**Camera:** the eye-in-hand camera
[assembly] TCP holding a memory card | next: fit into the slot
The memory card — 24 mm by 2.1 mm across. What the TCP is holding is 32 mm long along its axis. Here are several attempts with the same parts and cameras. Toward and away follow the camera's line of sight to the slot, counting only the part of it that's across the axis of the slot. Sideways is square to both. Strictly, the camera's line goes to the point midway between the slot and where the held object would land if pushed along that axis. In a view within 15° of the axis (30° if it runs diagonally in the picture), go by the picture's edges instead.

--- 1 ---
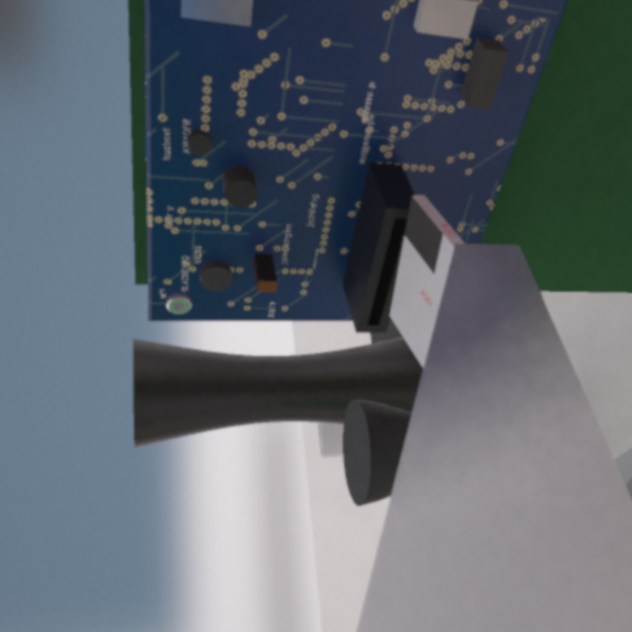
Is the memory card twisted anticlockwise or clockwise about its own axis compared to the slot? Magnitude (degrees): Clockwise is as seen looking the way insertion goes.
2.1° anticlockwise
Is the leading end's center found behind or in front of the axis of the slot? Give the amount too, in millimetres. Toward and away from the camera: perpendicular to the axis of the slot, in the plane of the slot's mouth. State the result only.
4.4 mm in front
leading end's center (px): (405, 258)
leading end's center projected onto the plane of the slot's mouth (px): (401, 249)

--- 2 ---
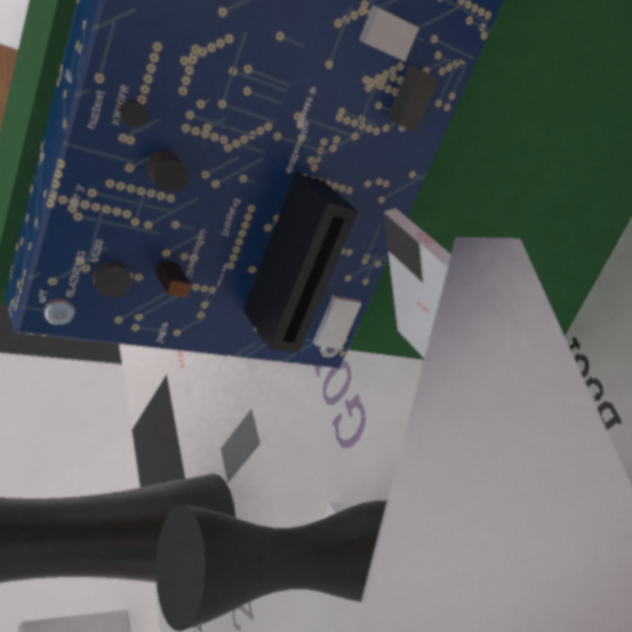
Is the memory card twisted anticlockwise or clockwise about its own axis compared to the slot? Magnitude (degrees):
33.2° anticlockwise
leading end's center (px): (396, 272)
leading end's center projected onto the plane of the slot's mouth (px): (378, 255)

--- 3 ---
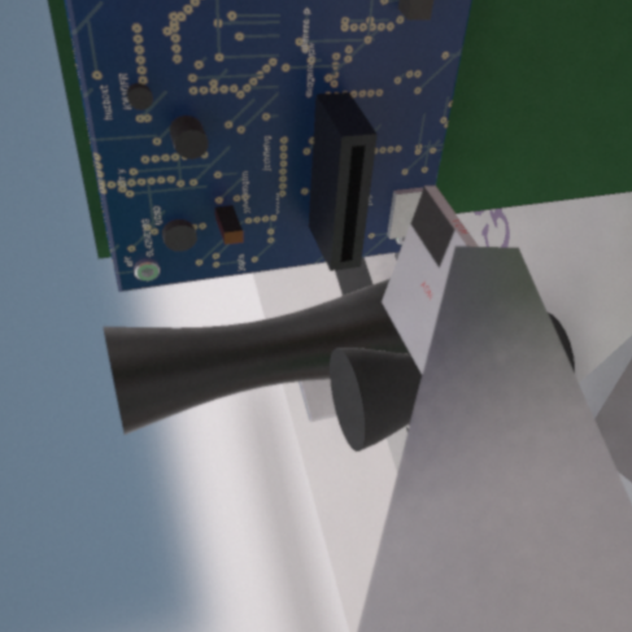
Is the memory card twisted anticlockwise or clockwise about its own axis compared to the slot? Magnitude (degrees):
10.0° clockwise
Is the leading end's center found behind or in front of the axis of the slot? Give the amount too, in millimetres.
3.0 mm behind
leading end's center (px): (406, 246)
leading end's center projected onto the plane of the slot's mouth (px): (381, 205)

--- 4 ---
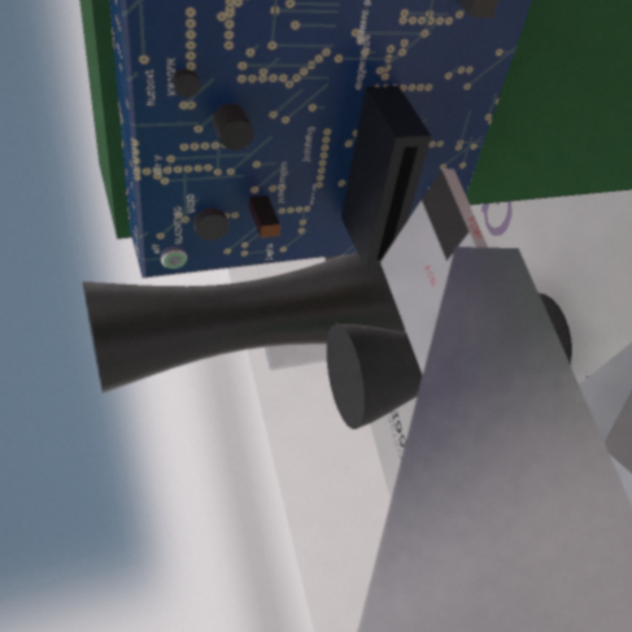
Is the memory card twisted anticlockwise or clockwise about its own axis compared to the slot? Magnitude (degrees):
8.0° clockwise
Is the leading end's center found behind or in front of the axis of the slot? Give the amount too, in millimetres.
2.4 mm in front
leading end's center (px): (414, 218)
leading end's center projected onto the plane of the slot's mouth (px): (400, 193)
